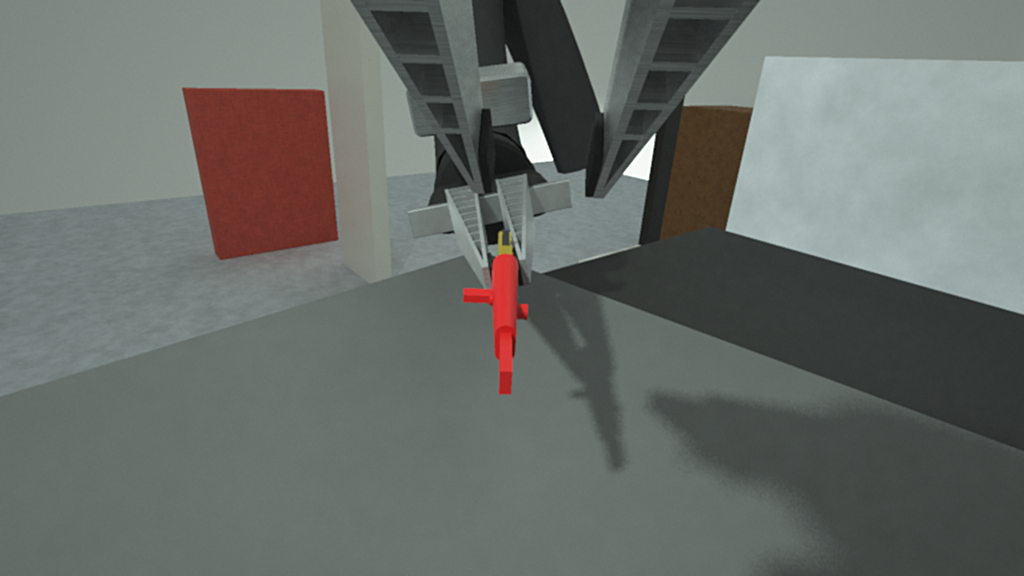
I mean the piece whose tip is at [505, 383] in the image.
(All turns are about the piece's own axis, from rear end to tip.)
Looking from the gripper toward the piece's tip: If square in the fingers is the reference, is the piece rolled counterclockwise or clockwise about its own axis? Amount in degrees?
Counterclockwise, 13°
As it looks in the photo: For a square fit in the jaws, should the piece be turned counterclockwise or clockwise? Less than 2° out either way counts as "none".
Counterclockwise
